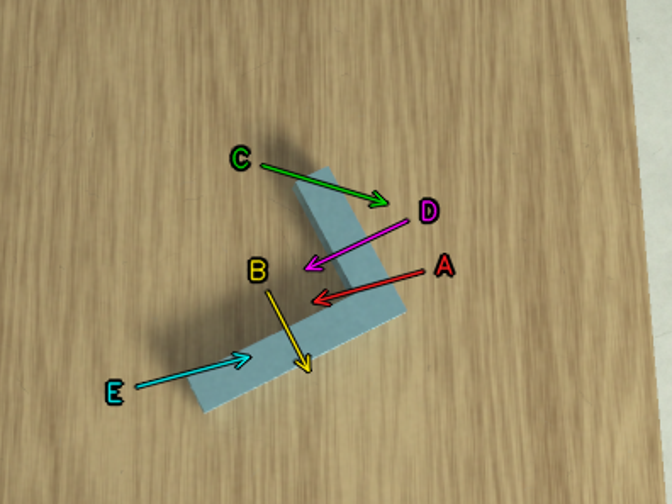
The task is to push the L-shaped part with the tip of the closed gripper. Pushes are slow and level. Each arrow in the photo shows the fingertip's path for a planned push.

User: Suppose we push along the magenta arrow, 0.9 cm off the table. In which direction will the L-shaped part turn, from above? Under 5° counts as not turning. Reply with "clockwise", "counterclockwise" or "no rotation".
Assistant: counterclockwise
